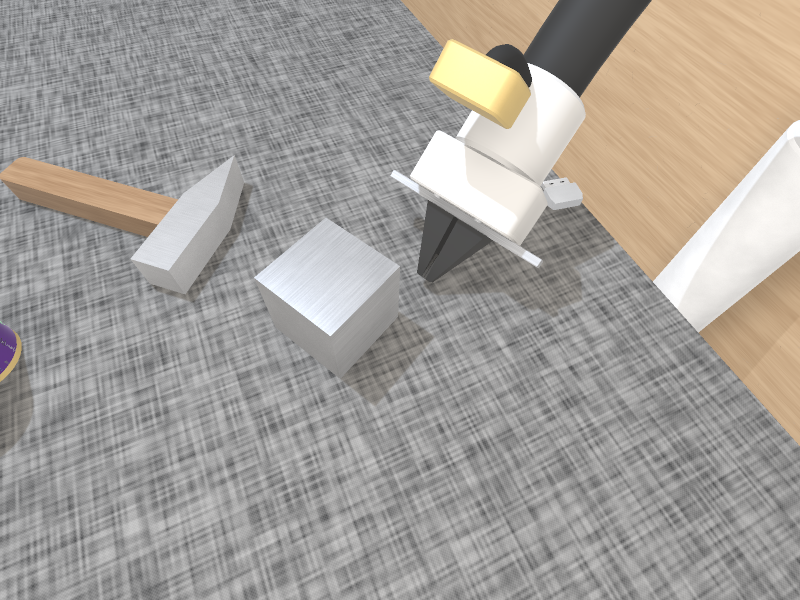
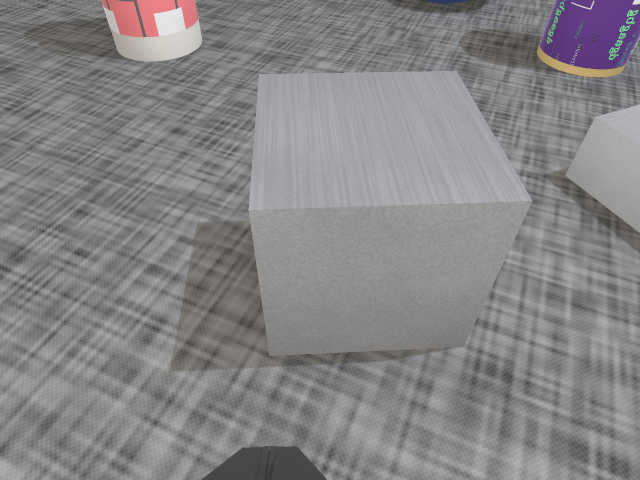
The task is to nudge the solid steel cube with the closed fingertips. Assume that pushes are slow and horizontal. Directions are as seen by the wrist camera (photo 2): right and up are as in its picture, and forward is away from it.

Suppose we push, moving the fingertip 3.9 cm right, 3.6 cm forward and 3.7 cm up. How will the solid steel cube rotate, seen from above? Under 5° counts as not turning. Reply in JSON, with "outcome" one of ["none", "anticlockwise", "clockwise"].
{"outcome": "anticlockwise"}

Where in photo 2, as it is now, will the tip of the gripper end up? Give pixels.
(401, 285)

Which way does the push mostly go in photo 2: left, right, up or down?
up

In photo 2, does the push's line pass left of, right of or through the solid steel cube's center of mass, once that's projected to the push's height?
Right of it

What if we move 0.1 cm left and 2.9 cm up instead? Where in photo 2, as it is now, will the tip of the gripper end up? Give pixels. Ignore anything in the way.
(265, 335)

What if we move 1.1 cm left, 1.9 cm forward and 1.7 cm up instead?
(237, 364)
